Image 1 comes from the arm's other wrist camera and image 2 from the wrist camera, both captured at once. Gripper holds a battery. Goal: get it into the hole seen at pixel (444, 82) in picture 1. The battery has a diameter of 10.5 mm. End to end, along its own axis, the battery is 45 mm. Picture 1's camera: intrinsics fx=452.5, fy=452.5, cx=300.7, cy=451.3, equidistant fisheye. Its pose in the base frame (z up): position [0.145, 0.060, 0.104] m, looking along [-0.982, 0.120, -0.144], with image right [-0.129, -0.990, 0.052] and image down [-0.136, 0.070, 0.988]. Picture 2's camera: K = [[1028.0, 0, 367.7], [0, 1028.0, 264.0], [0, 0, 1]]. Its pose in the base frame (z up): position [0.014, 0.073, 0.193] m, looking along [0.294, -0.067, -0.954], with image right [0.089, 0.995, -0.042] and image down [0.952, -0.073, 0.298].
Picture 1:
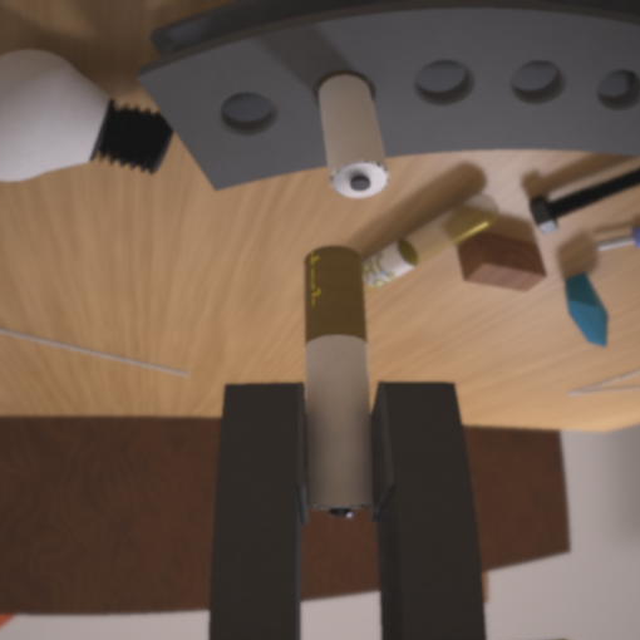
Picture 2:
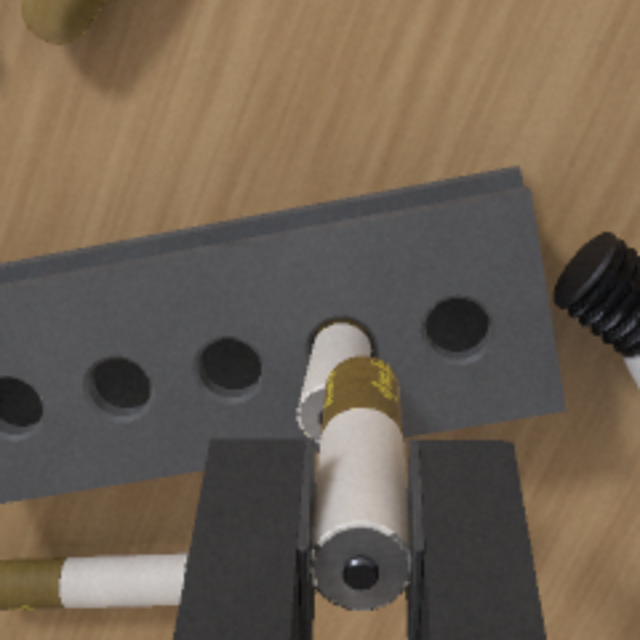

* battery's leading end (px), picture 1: (332,259)
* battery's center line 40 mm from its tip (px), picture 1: (339,482)
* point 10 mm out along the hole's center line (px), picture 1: (455,110)
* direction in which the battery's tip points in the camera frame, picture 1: [-0.01, -0.99, 0.14]
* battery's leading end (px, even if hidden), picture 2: (362,389)
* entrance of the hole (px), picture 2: (229,370)
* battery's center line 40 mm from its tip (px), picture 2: (361,547)
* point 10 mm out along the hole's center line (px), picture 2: (219,393)
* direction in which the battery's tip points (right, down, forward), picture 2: [0.00, -0.30, 0.95]
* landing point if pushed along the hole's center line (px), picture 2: (372,300)
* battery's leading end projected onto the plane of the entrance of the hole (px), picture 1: (318,126)
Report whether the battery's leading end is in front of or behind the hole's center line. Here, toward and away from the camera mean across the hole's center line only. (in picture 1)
behind
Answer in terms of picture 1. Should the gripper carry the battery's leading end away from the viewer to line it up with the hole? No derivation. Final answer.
no
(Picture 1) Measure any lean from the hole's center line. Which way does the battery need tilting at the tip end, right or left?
Left
